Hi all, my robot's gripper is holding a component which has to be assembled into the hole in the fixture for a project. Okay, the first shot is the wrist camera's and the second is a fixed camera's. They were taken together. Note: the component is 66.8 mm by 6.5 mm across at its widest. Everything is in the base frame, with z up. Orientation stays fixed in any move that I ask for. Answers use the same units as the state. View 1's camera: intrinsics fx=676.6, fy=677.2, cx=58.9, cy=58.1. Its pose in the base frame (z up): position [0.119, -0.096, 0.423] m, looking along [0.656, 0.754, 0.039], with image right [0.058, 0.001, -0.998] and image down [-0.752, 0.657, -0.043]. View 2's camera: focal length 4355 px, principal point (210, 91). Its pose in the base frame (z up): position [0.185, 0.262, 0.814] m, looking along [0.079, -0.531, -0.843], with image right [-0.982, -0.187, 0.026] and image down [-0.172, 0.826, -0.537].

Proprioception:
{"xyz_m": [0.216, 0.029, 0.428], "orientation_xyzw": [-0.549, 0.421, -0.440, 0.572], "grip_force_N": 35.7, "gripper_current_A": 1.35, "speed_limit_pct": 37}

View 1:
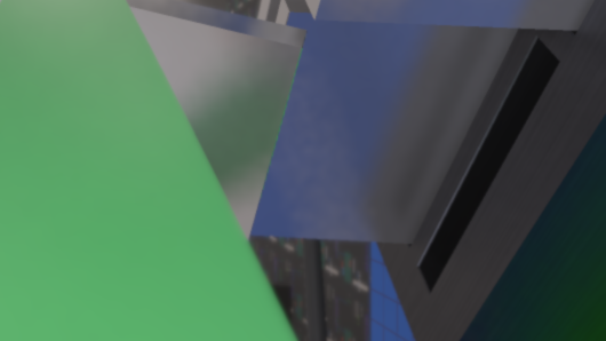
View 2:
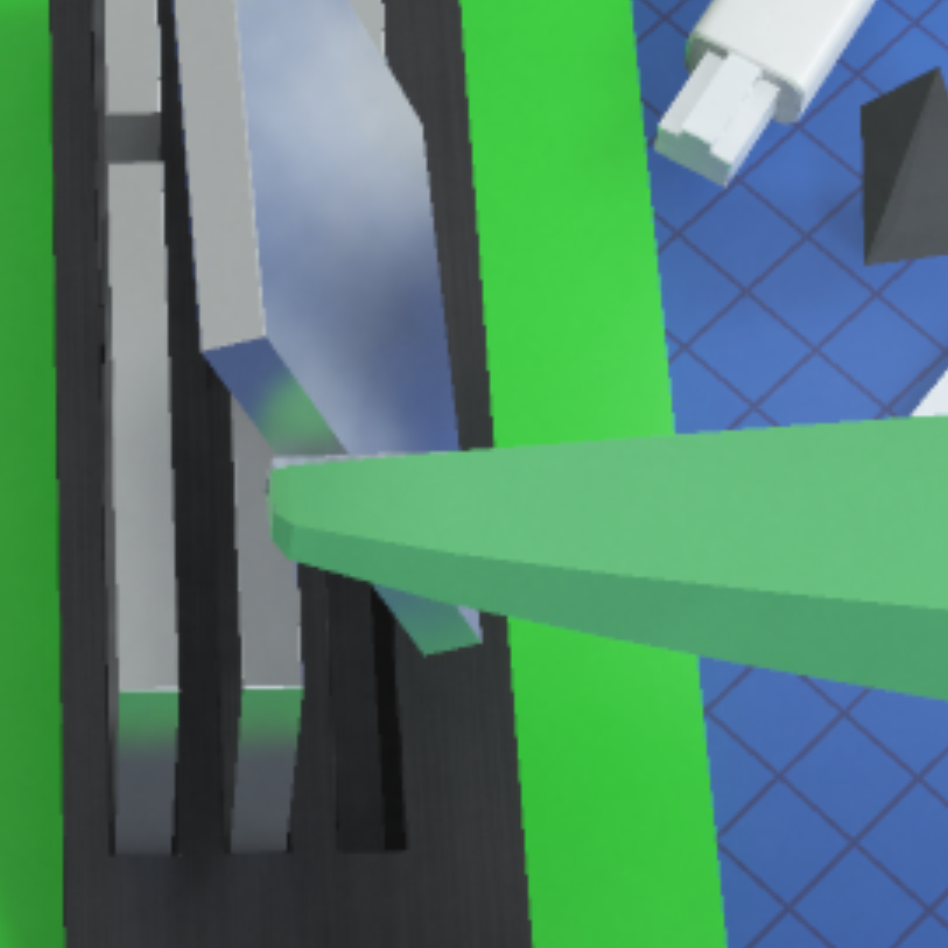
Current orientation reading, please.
[-0.549, 0.421, -0.440, 0.572]
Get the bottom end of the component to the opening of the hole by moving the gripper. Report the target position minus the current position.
[0.004, 0.004, -0.045]
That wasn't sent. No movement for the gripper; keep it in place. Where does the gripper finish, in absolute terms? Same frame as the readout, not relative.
[0.216, 0.029, 0.428]
